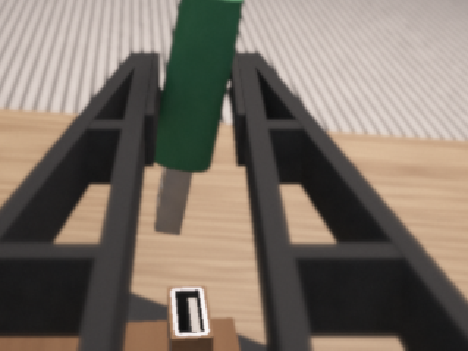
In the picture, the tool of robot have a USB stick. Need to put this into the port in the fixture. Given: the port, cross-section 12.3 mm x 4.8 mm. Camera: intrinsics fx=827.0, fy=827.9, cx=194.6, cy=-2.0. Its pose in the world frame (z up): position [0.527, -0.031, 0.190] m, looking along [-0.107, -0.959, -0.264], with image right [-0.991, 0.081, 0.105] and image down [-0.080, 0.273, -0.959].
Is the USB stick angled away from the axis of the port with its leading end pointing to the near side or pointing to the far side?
Near side
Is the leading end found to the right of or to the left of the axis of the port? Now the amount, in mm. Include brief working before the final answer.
Leading end at (167, 217), port at (189, 311)
Gap along the axis ≈ 20.3 mm
Pushed straight in, it lands at (168, 318)
Its miss has a component of 20.5 px left
Scale that way ≈ 5.58 px/mm
Offset = 20.5 / 5.58 = 3.7 mm
Final answer: Left, 3.7 mm
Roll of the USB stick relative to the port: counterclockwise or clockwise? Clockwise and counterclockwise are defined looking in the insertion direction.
Clockwise
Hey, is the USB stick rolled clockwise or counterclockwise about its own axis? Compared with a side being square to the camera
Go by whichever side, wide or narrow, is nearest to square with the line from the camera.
Counterclockwise
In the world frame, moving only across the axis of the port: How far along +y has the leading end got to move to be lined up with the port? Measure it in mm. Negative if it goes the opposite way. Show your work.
Move right ≈ 3.7 mm, along [-0.99, 0.06, 0.11]
Move to the far side ≈ 2.0 mm, along [-0.06, -1.00, 0.01]
y: 3.7 × 0.06 + 2.0 × -1.0 = -1.8 mm
Final answer: -1.8
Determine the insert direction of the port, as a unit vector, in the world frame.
[-0.11, 0.00, -0.99]
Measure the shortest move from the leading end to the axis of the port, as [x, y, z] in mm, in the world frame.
[-3.8, -1.7, 0.4]
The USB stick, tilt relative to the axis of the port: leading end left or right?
Left
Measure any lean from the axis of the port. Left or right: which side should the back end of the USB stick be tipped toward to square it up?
Left
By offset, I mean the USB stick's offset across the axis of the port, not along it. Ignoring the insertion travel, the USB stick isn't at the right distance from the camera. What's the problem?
It's too close to the camera.
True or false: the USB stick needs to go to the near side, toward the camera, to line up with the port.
False
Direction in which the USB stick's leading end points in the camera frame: [-0.19, 0.96, 0.21]
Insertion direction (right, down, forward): [0.00, 0.96, 0.27]
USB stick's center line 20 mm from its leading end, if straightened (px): (166, 109)
